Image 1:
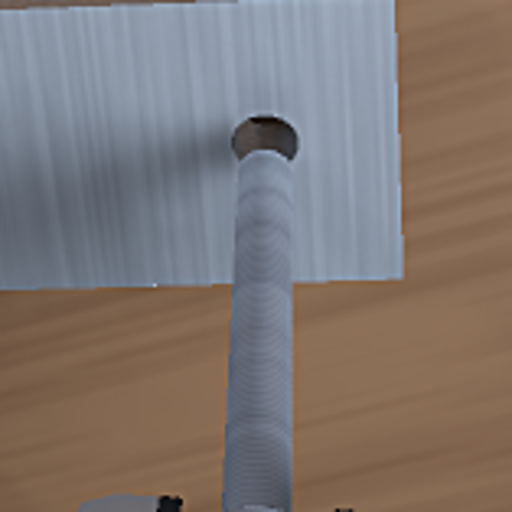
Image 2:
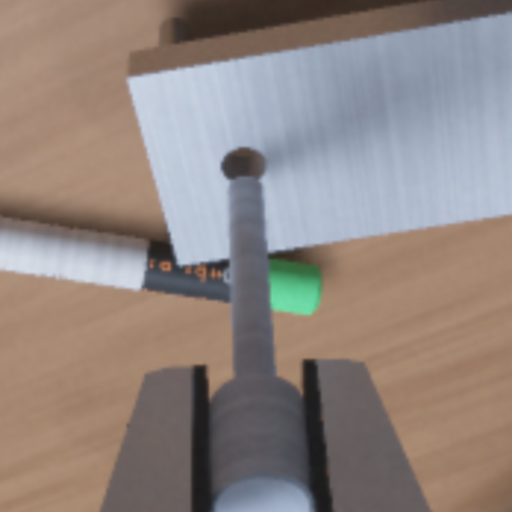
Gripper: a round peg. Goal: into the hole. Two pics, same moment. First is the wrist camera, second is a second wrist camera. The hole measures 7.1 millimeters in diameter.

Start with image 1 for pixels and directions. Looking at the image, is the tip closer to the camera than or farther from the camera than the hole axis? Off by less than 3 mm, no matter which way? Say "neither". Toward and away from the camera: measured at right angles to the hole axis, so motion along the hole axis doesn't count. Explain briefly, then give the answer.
Image 1: tip at (264, 171), hole at (265, 143)
Image 2: tip at (245, 190), hole at (243, 166)
Let g be the gap along the axis, d the offset away from image 1's camera, and s the offset to the right in image 1
s ≈ 0.0 mm
In image 1 it looks 2.8 mm out along the axis: 0.62 g + 0.78 d = 2.8
In image 2 it looks 3.7 mm out along the axis: 0.59 g - 0.81 d + 0.04 s = 3.7
Solving: g = 5.4 mm, d = -0.7 mm
Answer: neither
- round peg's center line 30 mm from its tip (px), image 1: (259, 409)
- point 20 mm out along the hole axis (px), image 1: (262, 282)
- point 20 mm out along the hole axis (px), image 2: (248, 249)
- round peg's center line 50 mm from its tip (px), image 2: (258, 442)
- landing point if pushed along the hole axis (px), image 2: (244, 169)
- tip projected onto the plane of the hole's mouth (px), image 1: (265, 137)
